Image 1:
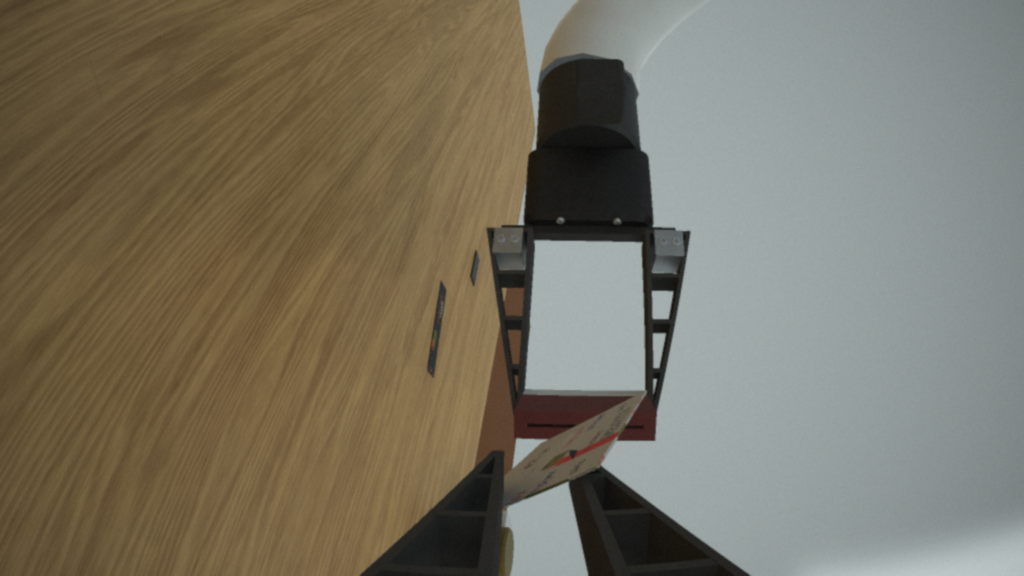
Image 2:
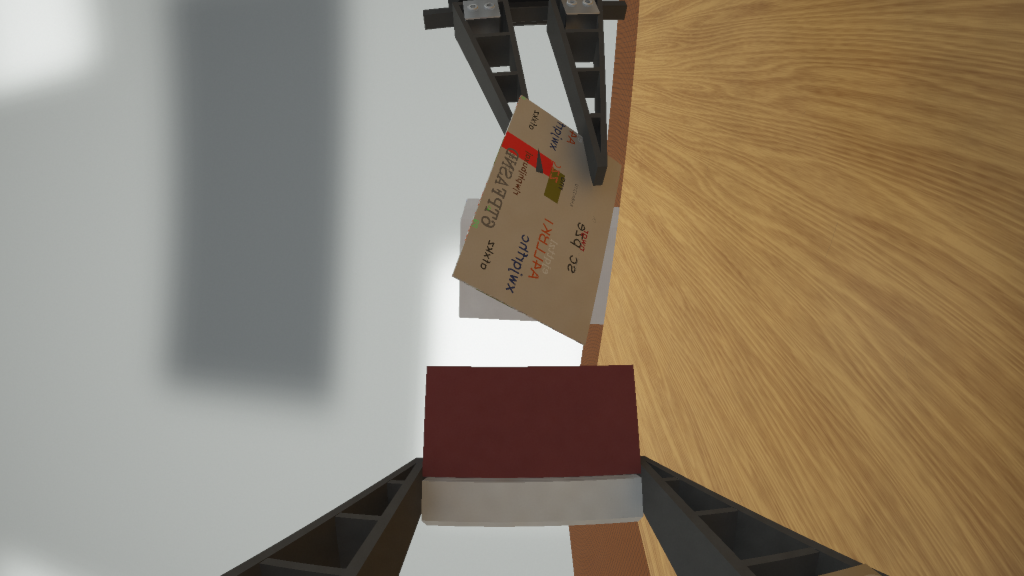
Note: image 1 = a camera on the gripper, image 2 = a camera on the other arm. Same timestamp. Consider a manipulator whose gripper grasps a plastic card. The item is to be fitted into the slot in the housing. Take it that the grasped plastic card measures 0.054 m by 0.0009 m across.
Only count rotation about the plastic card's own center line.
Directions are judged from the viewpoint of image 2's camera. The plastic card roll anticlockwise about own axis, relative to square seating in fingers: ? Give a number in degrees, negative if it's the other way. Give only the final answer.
-32
